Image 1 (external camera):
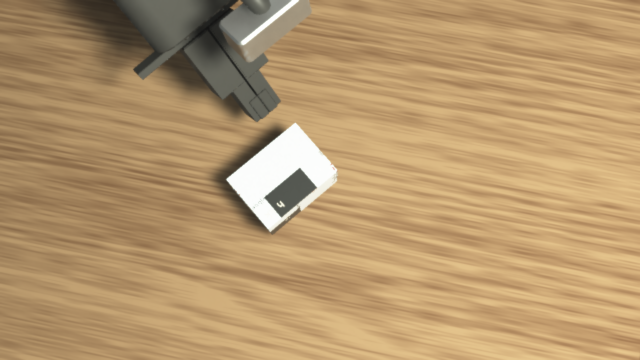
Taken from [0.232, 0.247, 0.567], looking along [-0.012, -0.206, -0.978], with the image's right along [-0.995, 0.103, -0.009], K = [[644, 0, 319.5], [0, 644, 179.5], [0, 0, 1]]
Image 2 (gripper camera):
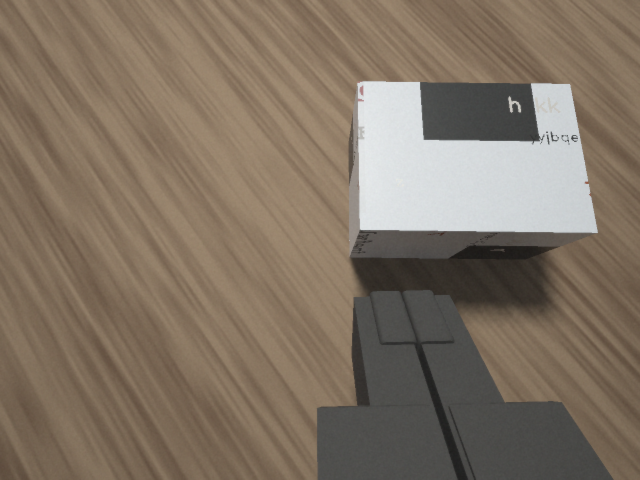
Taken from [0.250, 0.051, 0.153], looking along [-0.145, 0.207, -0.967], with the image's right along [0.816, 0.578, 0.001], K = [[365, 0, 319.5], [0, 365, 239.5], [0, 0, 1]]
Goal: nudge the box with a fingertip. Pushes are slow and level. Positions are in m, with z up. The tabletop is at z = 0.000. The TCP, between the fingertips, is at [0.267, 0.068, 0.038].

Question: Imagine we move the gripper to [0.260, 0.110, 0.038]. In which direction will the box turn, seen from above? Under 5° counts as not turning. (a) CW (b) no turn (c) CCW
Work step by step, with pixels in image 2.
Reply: The push goes from [397, 324] to [445, 204].
In image 2, it goes mostly up.
The center of mass is at [449, 178]. Projected to the push's height, it's at [465, 159].
The push's line passes through the center of mass.
Pushing up, through the center of mass, slides it with almost no turn.
Answer: b

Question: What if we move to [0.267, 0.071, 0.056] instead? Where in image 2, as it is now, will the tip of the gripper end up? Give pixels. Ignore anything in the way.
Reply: [418, 311]

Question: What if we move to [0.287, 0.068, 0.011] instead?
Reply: [428, 358]

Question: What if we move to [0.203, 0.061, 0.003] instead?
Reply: [242, 248]

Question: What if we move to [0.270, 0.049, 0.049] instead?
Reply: [378, 386]

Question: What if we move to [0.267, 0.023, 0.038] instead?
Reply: [312, 457]

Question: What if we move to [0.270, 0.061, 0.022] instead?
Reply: [383, 345]

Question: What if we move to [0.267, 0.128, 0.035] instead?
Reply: [487, 180]
